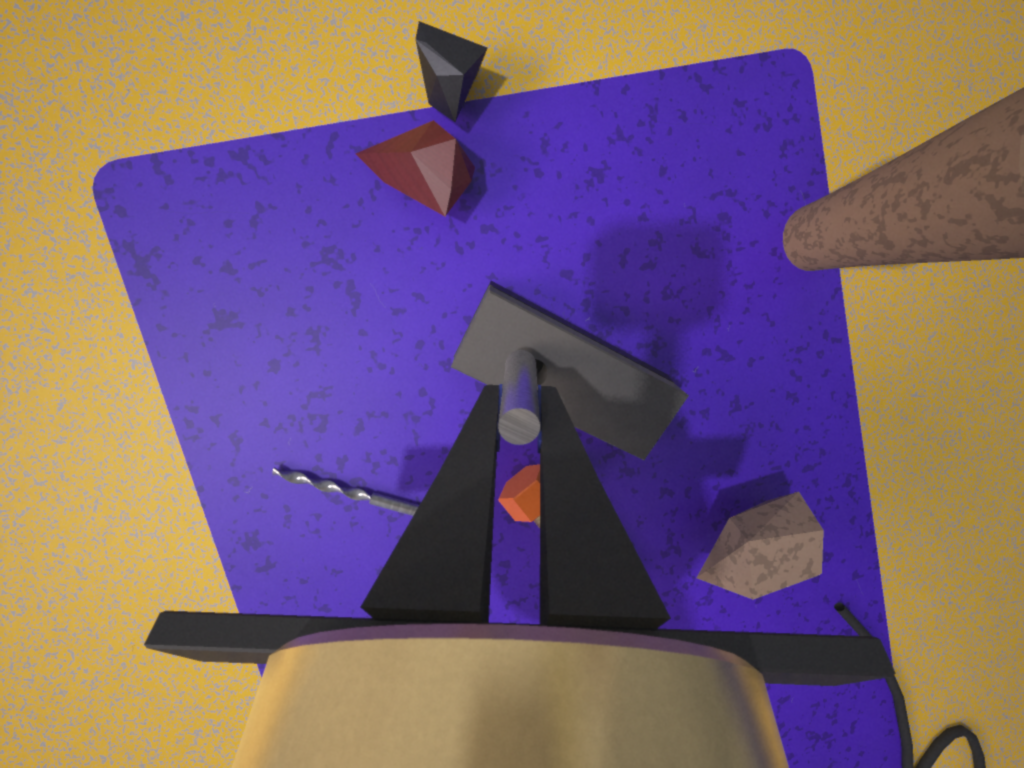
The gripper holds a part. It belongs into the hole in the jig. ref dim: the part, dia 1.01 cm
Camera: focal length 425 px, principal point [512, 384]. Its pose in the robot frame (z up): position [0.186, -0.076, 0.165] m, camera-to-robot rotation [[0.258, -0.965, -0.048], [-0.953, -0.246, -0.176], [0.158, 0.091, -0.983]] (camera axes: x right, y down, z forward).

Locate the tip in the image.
[520, 363]
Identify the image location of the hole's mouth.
[533, 373]
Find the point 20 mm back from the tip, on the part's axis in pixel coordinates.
[520, 388]
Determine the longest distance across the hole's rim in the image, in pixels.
30
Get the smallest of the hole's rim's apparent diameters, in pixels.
28
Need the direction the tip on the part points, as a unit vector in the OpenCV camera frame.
[0.03, -0.40, 0.92]
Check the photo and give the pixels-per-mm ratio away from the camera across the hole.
2.7
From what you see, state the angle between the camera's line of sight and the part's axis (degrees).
20.9
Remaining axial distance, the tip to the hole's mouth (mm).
6 mm
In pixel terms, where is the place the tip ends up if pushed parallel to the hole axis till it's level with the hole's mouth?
[519, 359]
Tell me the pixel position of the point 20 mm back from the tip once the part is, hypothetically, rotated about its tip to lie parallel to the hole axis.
[524, 382]
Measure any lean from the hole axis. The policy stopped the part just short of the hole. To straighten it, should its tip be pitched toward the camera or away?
Its tip should be pitched away from the camera.
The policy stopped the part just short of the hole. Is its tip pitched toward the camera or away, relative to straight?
Its tip is pitched toward the camera.
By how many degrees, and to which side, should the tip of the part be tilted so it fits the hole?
4.9° to the left
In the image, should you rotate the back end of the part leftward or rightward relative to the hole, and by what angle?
Rightward, 4.9°
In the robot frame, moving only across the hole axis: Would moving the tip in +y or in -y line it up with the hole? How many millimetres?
6 mm -y
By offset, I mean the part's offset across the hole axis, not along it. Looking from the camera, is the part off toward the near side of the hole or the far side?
Near side
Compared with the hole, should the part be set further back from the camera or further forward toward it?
Further back
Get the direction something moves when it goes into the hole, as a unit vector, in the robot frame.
[0.25, -0.05, -0.97]
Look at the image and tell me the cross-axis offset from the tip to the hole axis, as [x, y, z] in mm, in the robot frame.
[-3.6, -6.0, -0.6]
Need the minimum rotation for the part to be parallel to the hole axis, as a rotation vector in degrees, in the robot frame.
[2, 6, 0]
